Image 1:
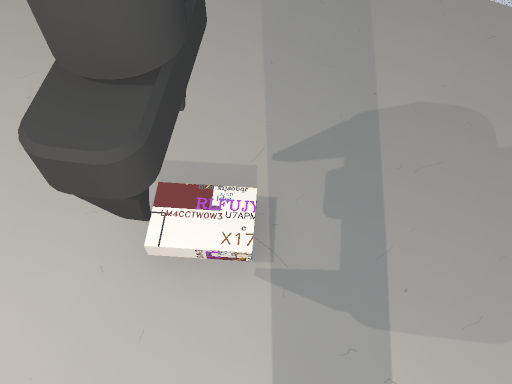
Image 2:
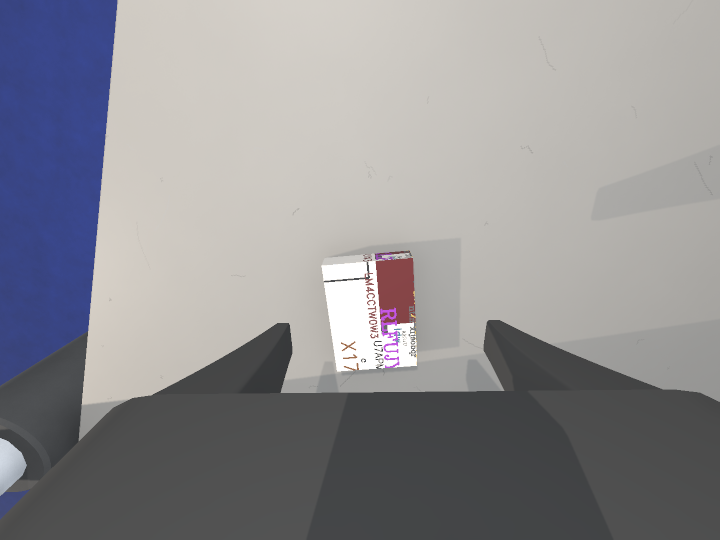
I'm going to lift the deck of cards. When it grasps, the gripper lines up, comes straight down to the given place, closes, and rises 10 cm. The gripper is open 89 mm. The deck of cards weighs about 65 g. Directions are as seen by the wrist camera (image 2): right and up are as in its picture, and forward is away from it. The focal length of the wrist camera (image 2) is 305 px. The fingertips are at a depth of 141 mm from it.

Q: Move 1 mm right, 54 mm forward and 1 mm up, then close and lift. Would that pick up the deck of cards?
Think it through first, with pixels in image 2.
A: Open fingertips: (311, 317) and (451, 315)
Their height above the table: 30 mm
Way in: clear.
Between the pads: nothing. They close 14 mm short of it.
Answer: No.
